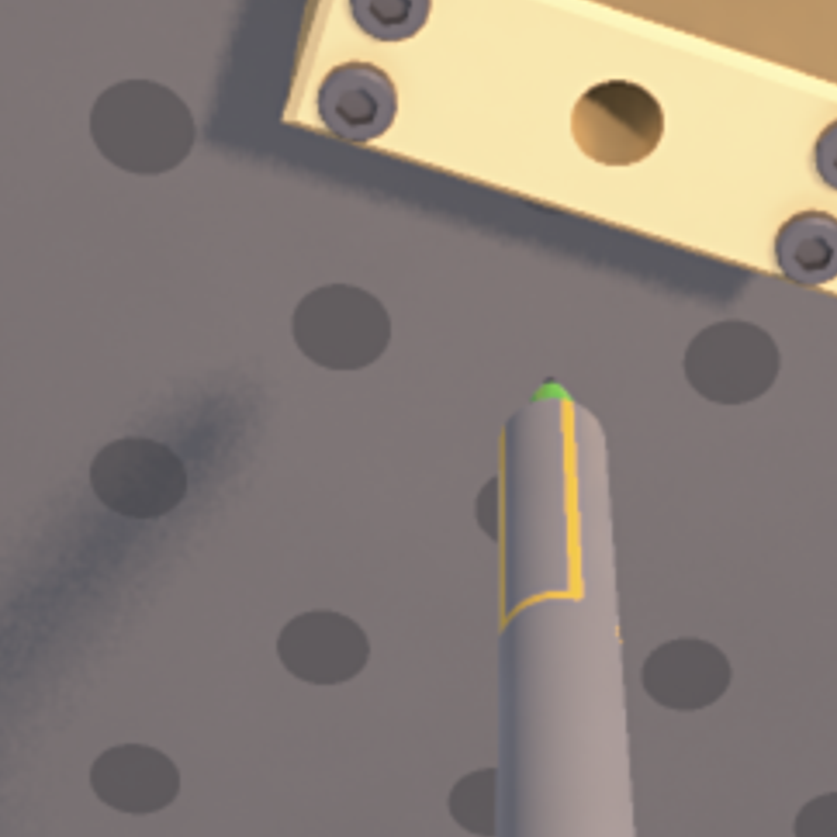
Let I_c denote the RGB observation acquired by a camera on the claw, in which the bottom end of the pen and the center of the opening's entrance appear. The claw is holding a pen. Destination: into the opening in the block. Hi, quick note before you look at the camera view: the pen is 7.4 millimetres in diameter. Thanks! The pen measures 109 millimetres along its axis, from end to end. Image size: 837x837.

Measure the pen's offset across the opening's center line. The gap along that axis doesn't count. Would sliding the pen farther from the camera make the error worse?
No
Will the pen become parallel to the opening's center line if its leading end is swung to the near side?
Yes
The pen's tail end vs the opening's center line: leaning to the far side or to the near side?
Near side
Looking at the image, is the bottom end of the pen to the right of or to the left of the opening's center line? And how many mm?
Left, 5.7 mm
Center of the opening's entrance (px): (617, 123)
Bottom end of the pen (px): (550, 381)
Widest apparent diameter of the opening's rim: 94 px
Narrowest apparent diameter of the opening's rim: 86 px
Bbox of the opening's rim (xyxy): [570, 79, 664, 166]
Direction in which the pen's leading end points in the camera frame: [-0.09, -0.47, 0.88]
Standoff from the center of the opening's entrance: 47.5 mm
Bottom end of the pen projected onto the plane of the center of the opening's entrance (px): (552, 110)
